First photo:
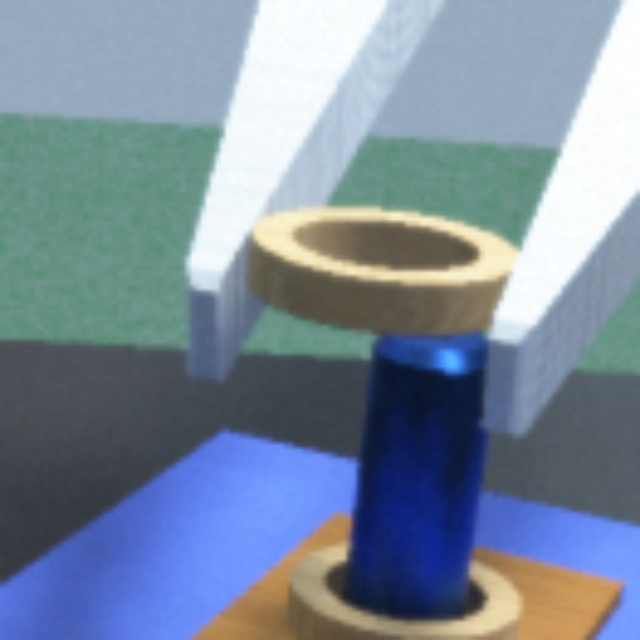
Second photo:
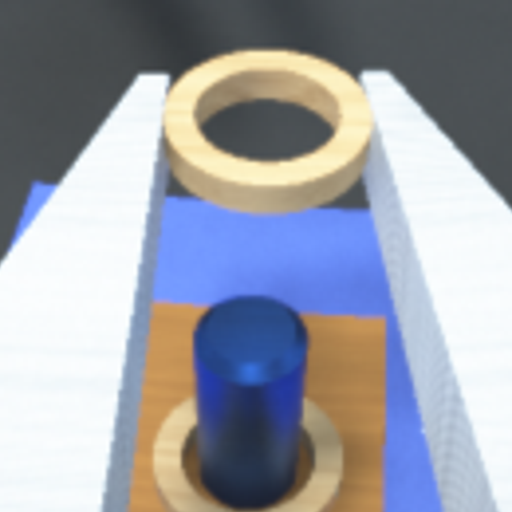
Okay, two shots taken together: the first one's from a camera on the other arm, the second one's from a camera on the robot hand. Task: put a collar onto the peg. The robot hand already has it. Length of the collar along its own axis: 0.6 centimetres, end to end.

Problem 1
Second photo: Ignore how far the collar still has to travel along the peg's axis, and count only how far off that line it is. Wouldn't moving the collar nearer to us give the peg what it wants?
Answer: Yes

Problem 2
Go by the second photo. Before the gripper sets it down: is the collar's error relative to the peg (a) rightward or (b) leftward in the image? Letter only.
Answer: a

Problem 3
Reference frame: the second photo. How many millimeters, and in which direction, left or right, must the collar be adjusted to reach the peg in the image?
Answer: 1.5 mm, left

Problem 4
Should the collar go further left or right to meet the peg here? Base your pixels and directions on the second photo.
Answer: left
